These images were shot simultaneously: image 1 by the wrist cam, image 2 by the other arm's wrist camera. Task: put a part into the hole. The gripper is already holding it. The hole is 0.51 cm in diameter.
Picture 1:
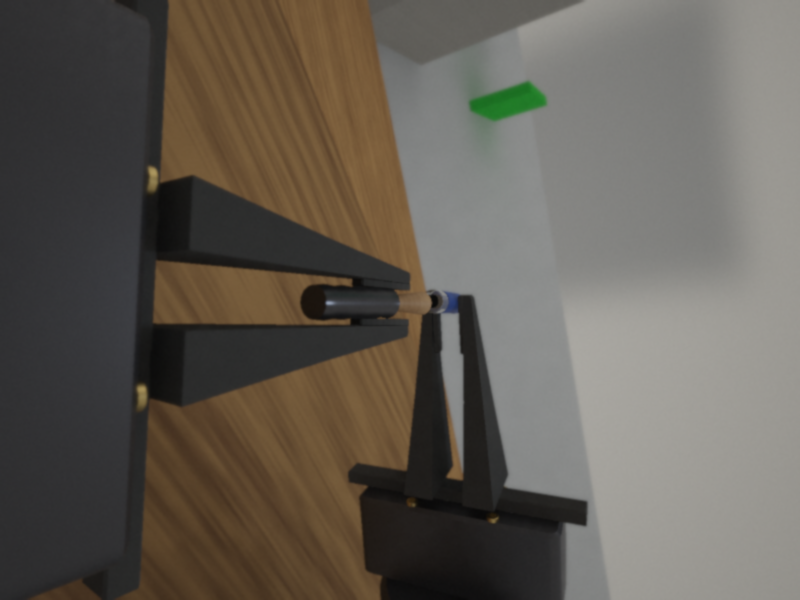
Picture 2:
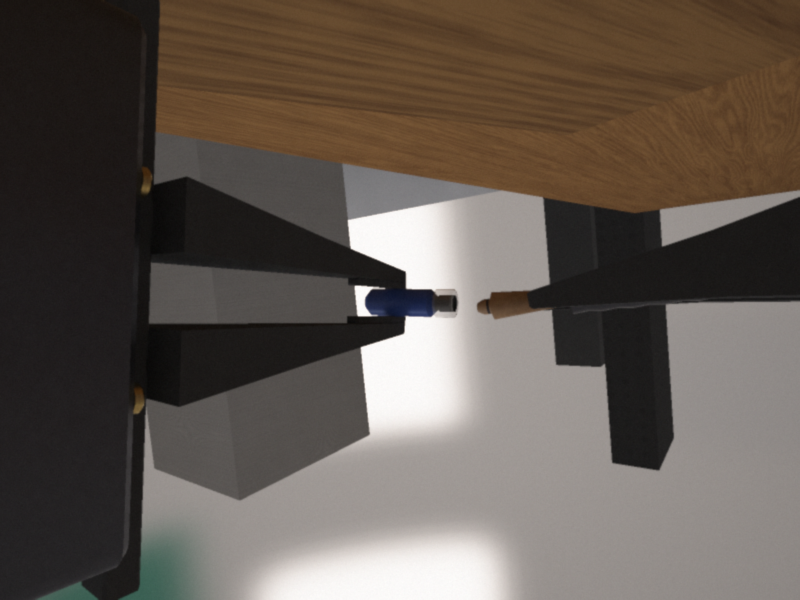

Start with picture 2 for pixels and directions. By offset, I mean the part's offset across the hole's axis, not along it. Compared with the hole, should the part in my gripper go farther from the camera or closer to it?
It should go farther from the camera.
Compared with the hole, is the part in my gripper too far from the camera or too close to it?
It's too close to the camera.
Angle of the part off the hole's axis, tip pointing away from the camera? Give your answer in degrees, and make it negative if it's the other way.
1
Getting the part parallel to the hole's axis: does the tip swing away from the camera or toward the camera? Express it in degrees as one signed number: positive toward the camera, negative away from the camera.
1
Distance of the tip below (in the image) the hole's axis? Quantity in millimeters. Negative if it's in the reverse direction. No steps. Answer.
1.0
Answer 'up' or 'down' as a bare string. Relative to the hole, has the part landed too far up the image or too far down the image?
down
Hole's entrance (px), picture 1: [432, 301]
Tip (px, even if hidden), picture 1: [427, 303]
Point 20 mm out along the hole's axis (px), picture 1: [410, 299]
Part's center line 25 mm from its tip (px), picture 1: [387, 302]
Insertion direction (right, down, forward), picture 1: [0.41, 0.03, 0.91]
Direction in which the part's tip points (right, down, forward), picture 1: [0.53, 0.01, 0.85]
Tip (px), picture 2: [478, 307]
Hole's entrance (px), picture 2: [454, 303]
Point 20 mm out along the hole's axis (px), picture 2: [523, 305]
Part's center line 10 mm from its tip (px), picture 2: [512, 303]
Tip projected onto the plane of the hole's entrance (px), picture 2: [453, 307]
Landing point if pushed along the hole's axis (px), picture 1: [434, 303]
